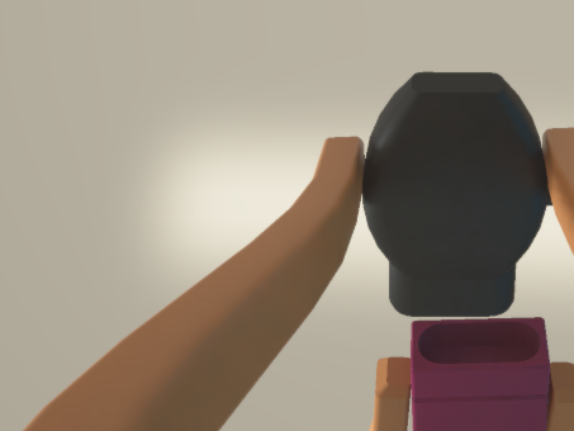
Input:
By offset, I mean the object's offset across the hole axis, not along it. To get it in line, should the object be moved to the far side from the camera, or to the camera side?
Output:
To the far side from the camera, 1.1 mm.
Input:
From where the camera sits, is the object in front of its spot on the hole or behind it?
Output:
in front
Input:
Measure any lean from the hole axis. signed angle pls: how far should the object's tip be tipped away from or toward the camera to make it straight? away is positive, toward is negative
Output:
+9°
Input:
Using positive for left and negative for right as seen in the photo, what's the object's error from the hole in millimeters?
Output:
+4.9 mm
